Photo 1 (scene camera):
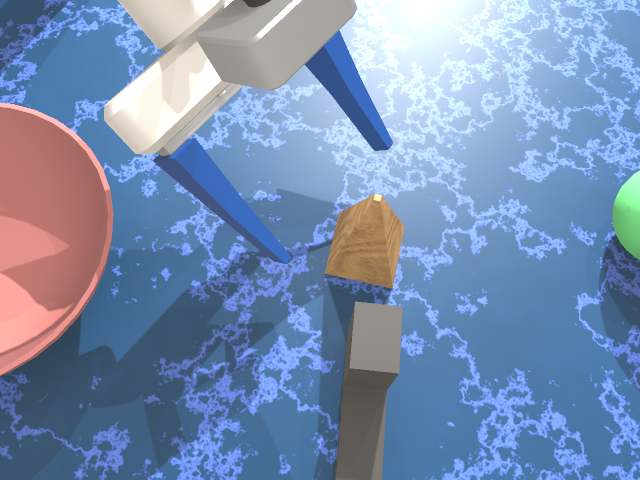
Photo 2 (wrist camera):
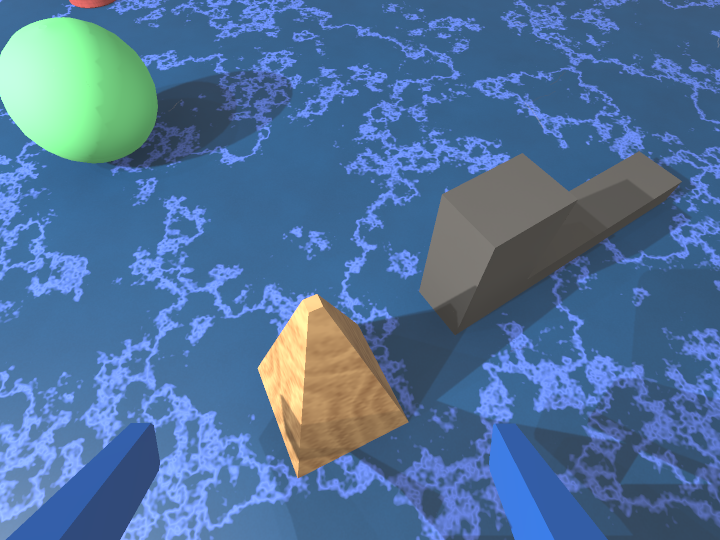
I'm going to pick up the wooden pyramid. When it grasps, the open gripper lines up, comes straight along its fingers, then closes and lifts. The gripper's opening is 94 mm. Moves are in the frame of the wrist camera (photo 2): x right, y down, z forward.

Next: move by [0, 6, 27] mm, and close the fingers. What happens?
It slips out as the fingers close.

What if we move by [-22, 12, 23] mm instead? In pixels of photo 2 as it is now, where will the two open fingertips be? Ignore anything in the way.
[125, 450] and [404, 451]

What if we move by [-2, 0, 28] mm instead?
[188, 410] and [459, 411]
